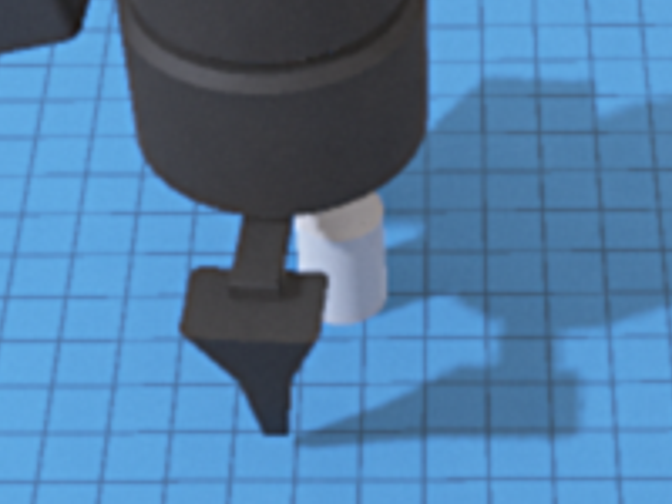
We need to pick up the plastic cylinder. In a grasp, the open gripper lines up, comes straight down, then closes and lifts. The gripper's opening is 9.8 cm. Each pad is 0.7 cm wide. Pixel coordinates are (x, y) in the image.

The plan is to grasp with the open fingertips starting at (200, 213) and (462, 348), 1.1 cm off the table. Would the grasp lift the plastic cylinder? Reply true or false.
true
